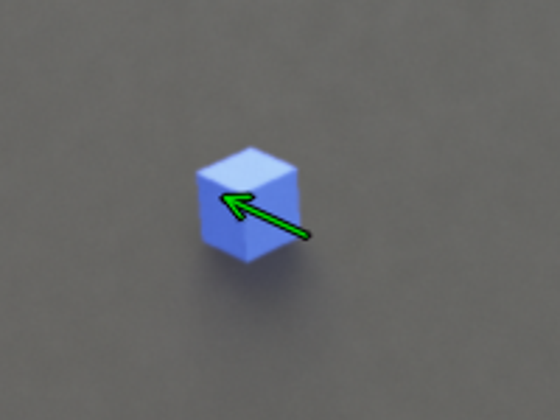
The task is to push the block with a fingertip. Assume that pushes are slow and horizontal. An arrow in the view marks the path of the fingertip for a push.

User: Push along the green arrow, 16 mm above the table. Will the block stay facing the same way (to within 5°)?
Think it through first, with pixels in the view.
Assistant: The push goes from [306, 235] to [225, 197].
In the view, it goes mostly left.
The center of mass is at [249, 204]. Projected to the push's height, it's at [248, 194].
The push's line passes below the center of mass.
Pushing left, below the center of mass, turns it clockwise.
Answer: No.
